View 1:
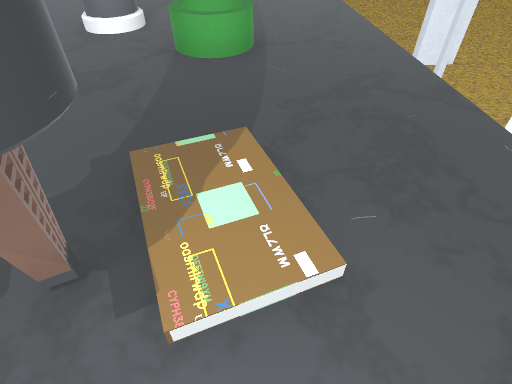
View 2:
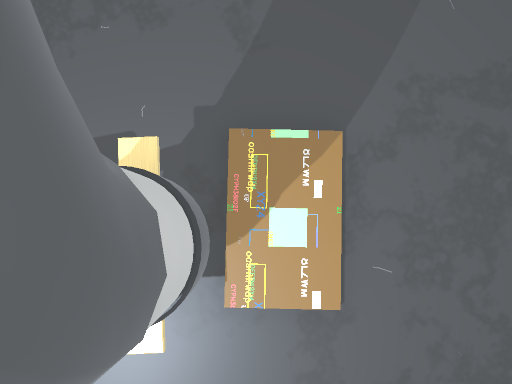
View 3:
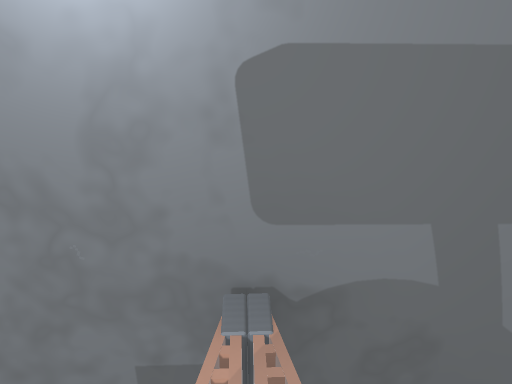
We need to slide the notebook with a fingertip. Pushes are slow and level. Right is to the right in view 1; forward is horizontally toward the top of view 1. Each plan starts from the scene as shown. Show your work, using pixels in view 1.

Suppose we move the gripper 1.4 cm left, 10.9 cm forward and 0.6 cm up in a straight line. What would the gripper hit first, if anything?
Path of the gripper's tip: (61, 274) to (105, 143)
Height above the table: 0.5 cm to 1.0 cm
Nothing is in the way.
Answer: Nothing

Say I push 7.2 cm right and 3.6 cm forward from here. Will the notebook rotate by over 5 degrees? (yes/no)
Center of mass: (218, 204)
Path: (61, 274) to (212, 221)
Looking along the push, its line passes 1.1 cm right of the center of mass.
Pushing on the right turns it counterclockwise.
Answer: yes

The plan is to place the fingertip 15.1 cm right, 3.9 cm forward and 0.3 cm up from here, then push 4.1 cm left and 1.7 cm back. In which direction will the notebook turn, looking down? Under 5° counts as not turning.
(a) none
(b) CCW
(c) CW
Center of mass: (218, 204)
Path: (347, 213) to (278, 235)
Looking along the push, its line passes 3.8 cm left of the center of mass.
Pushing on the left turns it clockwise.
Answer: c

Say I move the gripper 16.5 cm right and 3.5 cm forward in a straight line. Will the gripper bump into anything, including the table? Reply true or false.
Path of the gripper's tip: (61, 274) to (371, 221)
Height above the table: 0.5 cm to 0.5 cm
After 3.6 cm, a finger hits the notebook at (149, 255).
Answer: true

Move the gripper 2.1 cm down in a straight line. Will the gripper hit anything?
Path of the gripper's tip: (61, 274) to (77, 296)
Height above the table: 0.5 cm to -1.7 cm
After 0.6 cm, a finger hits the table at (48, 285).
Answer: Yes

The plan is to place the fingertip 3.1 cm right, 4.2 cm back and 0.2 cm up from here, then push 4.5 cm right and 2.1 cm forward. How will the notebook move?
Center of mass: (218, 204)
Path: (88, 363) to (208, 311)
Looking along the push, its line passes 6.3 cm right of the center of mass.
Pushing on the right turns it counterclockwise.
Answer: It slides, and turns counterclockwise by about 15° (seen from above).

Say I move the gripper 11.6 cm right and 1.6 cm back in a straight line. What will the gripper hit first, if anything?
Path of the gripper's tip: (61, 274) to (296, 303)
Height above the table: 0.5 cm to 0.5 cm
After 4.0 cm, a finger hits the notebook at (153, 277).
Answer: The notebook

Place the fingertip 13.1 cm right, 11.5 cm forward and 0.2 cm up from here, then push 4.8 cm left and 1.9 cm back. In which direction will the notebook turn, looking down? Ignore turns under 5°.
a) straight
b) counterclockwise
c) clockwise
Center of mass: (218, 204)
Path: (299, 142) to (235, 157)
Looking along the push, its line passes 4.0 cm right of the center of mass.
Pushing on the right turns it counterclockwise.
Answer: b
